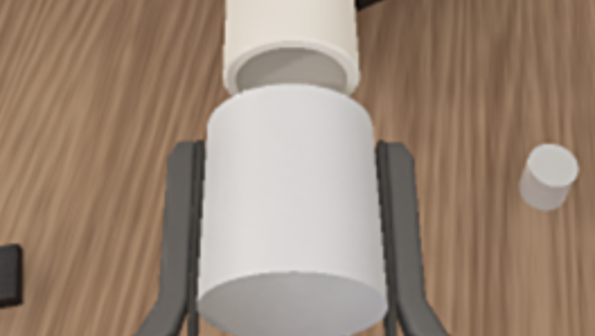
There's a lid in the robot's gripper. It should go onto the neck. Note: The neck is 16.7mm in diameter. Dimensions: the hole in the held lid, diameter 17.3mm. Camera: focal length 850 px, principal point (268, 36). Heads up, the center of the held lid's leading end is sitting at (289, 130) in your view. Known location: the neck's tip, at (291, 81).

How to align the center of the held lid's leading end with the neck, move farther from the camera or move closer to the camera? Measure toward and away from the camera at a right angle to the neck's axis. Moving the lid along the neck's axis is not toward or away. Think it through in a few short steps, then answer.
Leading end at (289, 130), neck at (291, 81)
Gap along the axis ≈ 4.7 mm
Pushed straight on, it lands at (289, 98)
Its miss has a component of 17.6 px farther from the camera
Scale that way ≈ 4.61 px/mm
Offset = 17.6 / 4.61 = 3.8 mm
Answer: closer
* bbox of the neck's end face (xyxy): [223, 39, 359, 118]
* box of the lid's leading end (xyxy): [207, 83, 372, 170]
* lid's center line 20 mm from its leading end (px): (291, 287)
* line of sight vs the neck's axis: 55°
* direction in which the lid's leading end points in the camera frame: [0.00, -0.78, 0.62]
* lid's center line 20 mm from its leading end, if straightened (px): (291, 287)
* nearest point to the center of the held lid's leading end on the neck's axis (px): (291, 113)
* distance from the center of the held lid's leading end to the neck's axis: 3.8 mm
